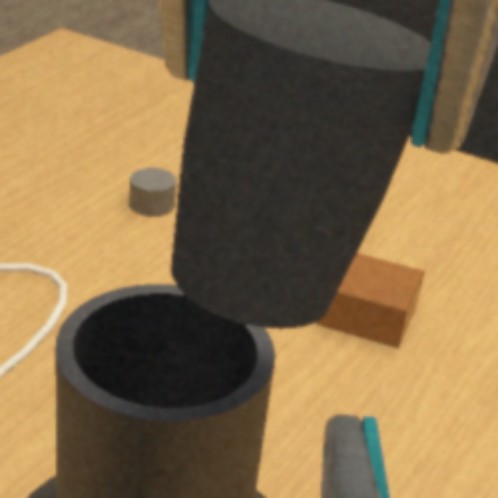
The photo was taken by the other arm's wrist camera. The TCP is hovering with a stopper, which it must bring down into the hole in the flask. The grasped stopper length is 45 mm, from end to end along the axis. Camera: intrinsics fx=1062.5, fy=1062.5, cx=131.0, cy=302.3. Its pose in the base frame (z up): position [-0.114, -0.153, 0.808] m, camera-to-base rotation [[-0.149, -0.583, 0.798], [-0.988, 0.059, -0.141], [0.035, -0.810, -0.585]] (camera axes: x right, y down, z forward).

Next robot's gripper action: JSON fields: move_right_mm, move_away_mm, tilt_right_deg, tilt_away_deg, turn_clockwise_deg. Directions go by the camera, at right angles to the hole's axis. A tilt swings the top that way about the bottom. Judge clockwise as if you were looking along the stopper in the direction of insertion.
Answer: {"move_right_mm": -13.9, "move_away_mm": 4.3, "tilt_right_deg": -8, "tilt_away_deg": -6, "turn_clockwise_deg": 0}

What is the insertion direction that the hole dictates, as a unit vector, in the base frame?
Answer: [0.00, 0.00, -1.00]

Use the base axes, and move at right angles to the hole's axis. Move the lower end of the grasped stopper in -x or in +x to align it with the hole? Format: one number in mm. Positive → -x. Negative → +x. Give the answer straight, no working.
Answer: -7.8

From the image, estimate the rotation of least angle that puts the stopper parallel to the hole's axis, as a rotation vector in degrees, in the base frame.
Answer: [-10, -4, 0]
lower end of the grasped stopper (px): [249, 284]
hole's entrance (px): [165, 346]
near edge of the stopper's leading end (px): [250, 325]
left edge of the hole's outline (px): [73, 337]
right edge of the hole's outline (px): [258, 355]
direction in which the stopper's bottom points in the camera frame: [-0.19, 0.85, 0.50]
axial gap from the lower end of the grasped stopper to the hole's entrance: 18.7 mm
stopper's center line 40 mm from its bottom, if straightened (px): [276, 64]
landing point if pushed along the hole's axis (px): [239, 368]
